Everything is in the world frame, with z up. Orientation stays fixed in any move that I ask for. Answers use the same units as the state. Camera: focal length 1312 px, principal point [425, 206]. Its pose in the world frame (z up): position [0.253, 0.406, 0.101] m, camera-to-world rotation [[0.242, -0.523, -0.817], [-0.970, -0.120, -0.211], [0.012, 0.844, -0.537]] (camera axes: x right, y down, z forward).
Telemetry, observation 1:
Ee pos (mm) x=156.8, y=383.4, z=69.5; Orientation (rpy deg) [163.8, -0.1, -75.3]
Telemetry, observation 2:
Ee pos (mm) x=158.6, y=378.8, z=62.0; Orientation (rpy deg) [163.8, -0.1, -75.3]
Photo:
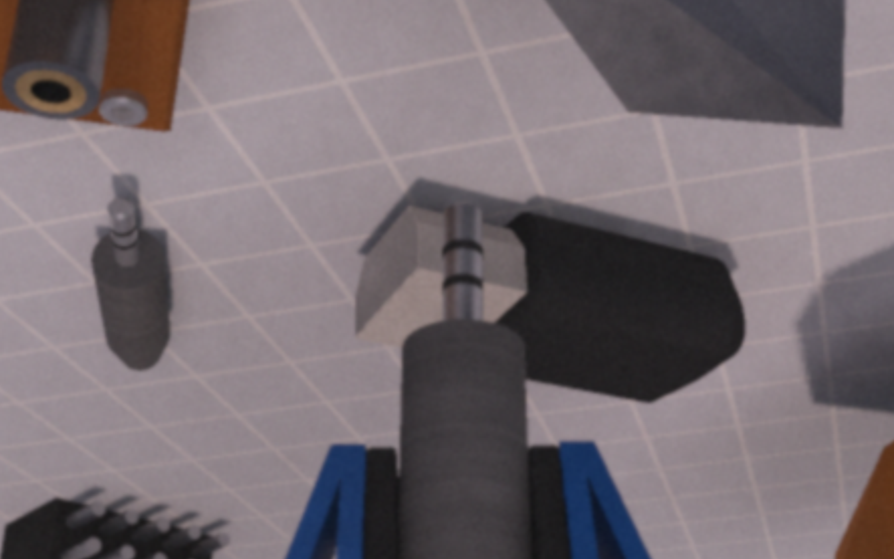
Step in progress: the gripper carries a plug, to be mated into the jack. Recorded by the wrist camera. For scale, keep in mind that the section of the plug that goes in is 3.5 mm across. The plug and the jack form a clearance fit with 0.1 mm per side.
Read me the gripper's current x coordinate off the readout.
158.6
